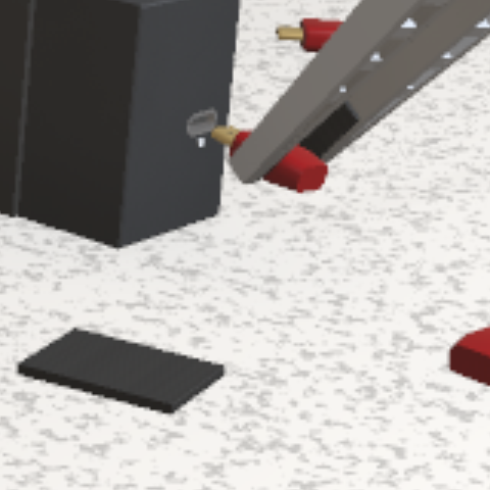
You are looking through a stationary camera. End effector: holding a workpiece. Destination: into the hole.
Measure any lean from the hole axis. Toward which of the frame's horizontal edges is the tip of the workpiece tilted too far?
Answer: Toward the top edge
